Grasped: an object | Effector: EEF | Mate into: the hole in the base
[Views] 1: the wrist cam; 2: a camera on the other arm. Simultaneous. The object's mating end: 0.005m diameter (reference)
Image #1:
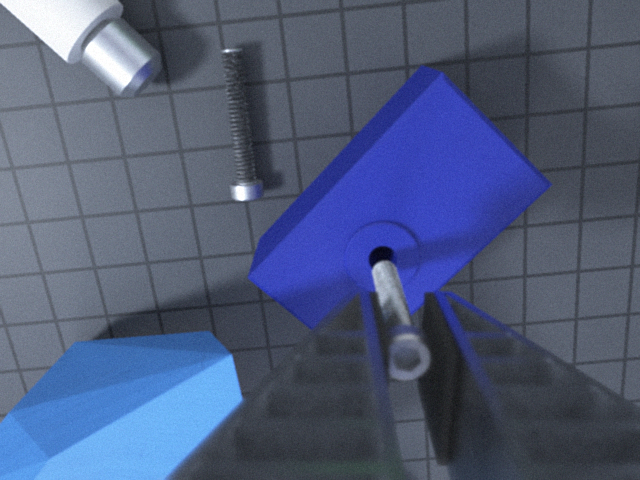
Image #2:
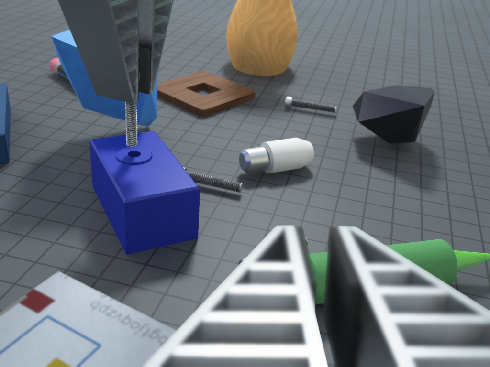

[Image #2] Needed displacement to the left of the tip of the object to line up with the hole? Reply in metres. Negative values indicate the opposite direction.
-0.0009

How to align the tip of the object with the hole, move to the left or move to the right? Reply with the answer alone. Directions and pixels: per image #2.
right

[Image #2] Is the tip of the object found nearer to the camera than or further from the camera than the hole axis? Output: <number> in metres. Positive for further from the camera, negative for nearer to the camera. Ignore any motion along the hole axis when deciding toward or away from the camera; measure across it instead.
+0.0005
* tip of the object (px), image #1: (384, 271)
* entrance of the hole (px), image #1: (382, 259)
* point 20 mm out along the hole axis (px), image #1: (393, 300)
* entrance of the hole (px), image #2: (134, 154)
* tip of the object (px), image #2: (132, 144)
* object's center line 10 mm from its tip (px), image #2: (131, 124)
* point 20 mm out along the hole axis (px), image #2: (133, 112)
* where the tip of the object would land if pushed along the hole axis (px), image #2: (132, 153)
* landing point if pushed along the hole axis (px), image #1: (382, 263)
